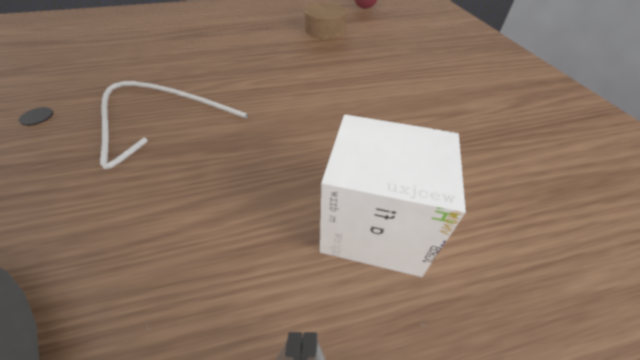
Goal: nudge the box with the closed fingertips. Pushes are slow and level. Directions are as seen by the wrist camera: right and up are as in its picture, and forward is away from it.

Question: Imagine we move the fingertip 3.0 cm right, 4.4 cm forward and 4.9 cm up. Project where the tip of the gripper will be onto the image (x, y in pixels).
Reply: [357, 219]

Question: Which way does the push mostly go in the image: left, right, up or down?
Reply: up

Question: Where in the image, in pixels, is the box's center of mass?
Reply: [384, 197]

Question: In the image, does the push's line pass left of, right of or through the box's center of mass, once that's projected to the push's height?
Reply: Left of it

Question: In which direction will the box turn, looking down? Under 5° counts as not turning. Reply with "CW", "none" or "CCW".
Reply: CW

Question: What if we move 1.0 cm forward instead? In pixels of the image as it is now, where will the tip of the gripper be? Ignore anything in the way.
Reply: [304, 333]

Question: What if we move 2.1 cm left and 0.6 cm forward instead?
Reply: [256, 338]

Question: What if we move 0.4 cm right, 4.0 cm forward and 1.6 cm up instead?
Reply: [313, 278]

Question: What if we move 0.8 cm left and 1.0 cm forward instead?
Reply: [287, 334]
